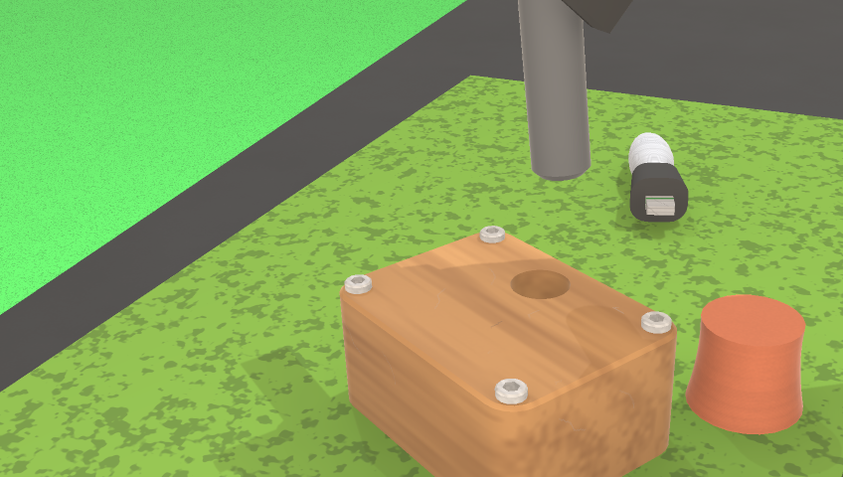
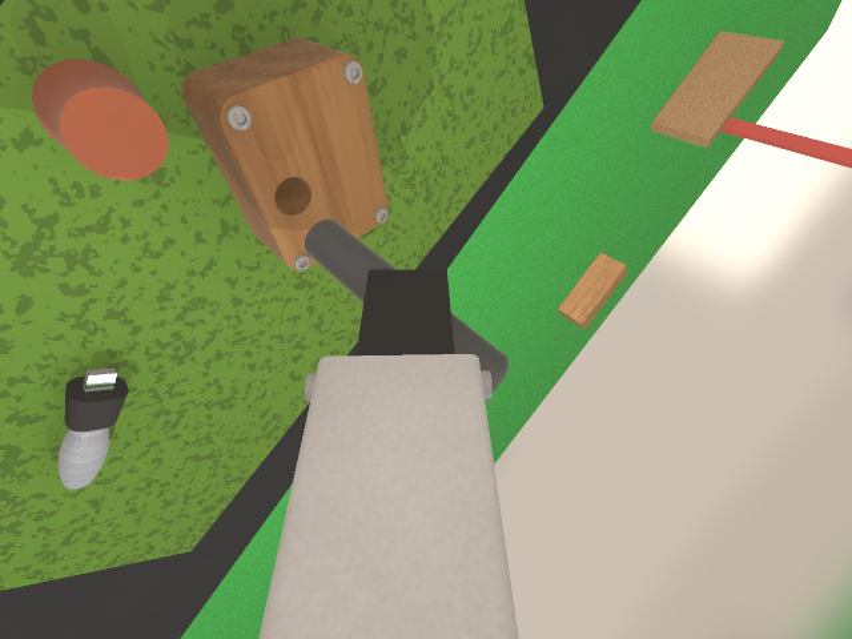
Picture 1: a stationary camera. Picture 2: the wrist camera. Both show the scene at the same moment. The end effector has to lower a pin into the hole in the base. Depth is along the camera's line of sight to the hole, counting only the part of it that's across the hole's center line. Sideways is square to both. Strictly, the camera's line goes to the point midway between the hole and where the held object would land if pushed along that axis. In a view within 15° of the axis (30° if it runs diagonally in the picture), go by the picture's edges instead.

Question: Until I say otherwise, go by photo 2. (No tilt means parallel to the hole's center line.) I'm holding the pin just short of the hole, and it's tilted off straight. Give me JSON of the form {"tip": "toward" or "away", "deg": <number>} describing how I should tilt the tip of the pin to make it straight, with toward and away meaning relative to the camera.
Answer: {"tip": "away", "deg": 5}
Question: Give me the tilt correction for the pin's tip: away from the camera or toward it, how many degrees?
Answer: Away from the camera, 5°
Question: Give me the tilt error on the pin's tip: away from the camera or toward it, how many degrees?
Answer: Toward the camera, 5°
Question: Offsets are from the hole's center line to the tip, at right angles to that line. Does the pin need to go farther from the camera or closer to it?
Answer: Farther from the camera, by 3.1 mm.
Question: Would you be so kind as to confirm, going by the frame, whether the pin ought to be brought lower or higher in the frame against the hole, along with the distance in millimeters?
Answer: Higher, 5.2 mm
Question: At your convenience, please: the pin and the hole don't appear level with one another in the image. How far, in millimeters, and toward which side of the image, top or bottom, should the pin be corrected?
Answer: Toward the top, 5.2 mm
